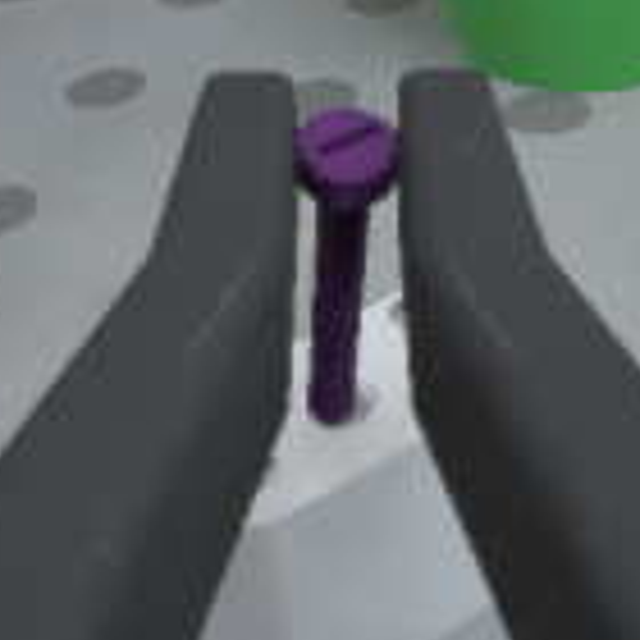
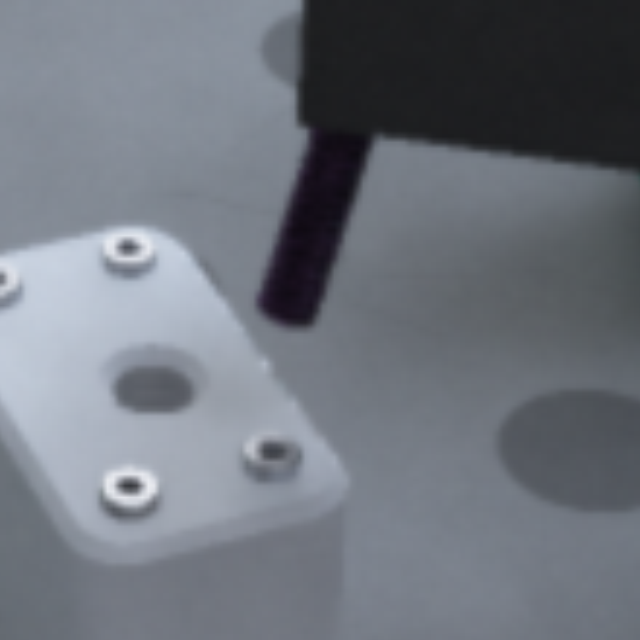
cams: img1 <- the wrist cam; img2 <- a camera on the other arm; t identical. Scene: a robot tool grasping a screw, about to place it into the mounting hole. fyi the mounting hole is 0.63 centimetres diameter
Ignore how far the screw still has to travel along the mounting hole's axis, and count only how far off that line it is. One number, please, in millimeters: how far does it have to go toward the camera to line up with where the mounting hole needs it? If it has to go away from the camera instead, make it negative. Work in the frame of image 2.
-1.3 mm

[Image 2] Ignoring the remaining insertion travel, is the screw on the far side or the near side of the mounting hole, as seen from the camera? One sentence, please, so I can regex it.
It is on the near side.

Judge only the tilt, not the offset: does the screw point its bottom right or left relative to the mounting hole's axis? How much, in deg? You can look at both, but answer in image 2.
14 degrees left

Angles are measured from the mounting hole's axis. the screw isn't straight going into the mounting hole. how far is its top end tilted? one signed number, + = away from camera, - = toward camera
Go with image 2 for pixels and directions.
+8°

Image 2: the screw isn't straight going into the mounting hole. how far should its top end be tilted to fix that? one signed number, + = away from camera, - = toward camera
-8°

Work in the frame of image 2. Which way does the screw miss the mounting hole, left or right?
right

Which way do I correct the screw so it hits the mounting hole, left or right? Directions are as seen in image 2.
left
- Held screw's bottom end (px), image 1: (330, 406)
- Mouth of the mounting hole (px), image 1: (339, 401)
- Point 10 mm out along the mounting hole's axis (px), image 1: (328, 325)
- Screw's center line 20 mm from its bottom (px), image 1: (339, 268)
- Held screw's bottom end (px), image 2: (285, 313)
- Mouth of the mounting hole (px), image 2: (153, 378)
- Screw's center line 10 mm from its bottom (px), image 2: (322, 197)
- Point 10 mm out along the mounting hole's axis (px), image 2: (157, 270)
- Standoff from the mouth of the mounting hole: 0.0075 m
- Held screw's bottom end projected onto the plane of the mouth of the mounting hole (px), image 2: (281, 395)
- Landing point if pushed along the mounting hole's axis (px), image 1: (338, 465)

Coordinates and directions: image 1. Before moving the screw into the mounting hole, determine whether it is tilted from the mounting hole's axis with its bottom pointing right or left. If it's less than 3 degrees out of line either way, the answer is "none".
Left
